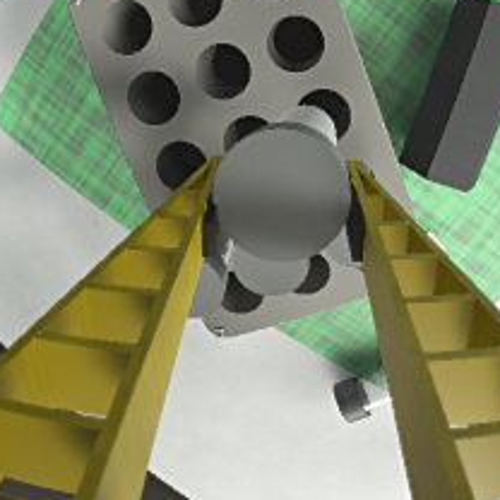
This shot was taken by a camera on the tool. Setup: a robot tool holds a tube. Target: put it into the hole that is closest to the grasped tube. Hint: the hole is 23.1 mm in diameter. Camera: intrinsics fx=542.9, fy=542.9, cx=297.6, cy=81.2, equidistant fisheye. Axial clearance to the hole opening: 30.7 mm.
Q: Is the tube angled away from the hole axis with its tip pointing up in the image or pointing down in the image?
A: down

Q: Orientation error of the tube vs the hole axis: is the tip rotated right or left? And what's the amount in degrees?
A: 3° right

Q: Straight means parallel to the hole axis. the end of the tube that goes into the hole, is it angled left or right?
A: right

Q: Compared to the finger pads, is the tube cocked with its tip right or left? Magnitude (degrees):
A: 5° right
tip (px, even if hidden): (305, 135)
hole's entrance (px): (323, 116)
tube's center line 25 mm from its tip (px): (301, 145)
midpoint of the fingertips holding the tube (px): (284, 172)
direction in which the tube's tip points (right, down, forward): [0.06, -0.03, 1.00]
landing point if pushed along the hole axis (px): (305, 118)
